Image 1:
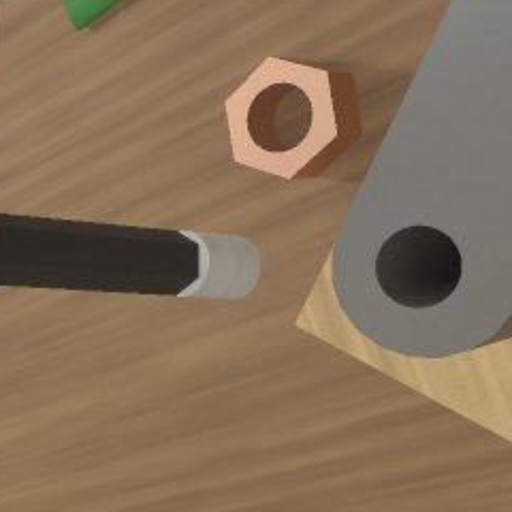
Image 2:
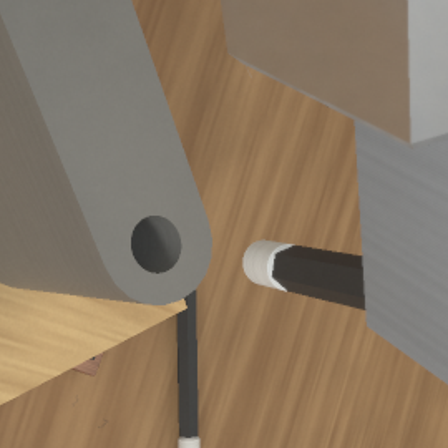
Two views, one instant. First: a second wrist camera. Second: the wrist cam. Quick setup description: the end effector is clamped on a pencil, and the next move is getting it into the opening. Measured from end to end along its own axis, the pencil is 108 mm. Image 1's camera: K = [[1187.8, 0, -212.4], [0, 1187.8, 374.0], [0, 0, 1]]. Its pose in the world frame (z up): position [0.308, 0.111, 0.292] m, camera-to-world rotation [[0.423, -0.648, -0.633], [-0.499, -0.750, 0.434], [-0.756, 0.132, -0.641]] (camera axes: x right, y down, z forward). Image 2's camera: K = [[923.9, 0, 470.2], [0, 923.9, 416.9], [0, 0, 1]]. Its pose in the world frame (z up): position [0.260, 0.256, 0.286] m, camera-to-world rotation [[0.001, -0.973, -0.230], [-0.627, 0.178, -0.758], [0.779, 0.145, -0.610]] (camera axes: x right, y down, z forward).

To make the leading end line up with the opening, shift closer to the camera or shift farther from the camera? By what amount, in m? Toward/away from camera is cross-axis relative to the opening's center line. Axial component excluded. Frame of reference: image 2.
farther, 0.0052 m
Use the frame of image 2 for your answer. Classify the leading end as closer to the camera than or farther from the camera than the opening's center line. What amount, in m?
closer, 0.0052 m
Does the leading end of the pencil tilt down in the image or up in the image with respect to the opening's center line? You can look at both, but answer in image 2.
up
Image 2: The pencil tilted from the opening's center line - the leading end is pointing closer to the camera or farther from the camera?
farther
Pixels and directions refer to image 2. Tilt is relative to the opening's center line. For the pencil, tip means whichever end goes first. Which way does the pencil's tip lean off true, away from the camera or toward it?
Away
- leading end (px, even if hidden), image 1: [239, 268]
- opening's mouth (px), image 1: [417, 266]
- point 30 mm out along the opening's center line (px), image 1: [314, 285]
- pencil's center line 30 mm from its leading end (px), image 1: [50, 253]
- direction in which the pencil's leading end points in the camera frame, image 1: [0.86, 0.01, 0.51]
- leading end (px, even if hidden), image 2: [260, 262]
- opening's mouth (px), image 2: [156, 244]
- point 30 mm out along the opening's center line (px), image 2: [252, 249]
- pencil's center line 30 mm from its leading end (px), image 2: [355, 281]
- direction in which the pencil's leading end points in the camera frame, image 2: [-0.62, -0.22, 0.75]
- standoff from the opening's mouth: 0.0389 m
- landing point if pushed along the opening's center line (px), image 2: [133, 253]
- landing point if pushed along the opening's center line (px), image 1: [381, 247]
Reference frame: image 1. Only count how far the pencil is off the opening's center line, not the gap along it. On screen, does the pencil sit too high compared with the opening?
Yes
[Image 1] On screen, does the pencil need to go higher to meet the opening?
No
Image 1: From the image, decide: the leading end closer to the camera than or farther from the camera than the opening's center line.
farther
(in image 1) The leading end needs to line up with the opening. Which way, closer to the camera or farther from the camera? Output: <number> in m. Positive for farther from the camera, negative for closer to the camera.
-0.0043
